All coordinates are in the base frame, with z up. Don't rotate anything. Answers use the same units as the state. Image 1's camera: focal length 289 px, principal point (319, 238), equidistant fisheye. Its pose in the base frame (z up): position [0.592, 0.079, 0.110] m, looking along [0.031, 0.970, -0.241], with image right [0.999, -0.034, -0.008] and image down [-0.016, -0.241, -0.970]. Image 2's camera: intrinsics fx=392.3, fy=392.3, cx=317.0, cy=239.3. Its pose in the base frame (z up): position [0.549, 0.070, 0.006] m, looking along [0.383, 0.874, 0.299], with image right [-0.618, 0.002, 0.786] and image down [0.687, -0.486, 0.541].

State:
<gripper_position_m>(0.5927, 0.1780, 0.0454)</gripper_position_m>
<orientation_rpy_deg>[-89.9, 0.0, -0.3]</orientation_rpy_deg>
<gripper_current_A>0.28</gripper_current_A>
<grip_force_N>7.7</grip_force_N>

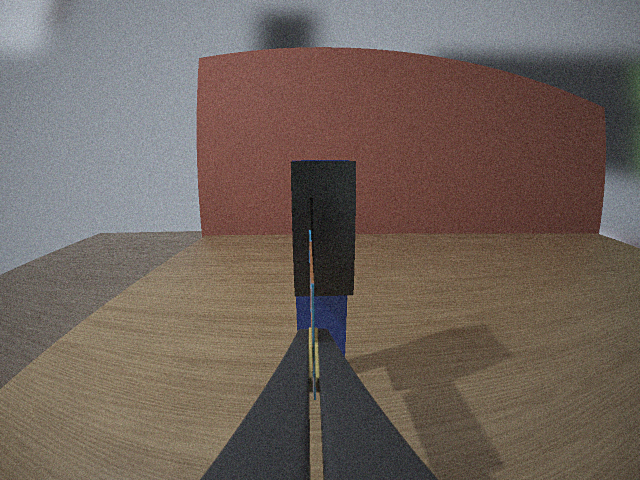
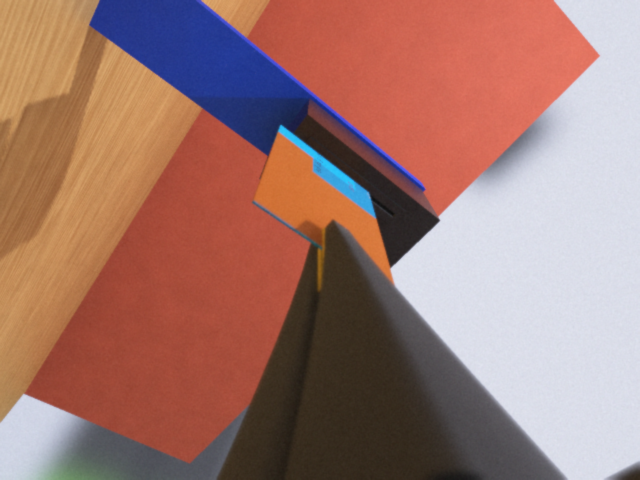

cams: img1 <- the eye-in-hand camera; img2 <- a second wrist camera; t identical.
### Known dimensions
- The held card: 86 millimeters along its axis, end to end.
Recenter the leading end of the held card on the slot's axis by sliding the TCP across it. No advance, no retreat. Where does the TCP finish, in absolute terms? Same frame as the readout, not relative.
(0.5942, 0.1780, 0.0644)
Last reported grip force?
7.7 N
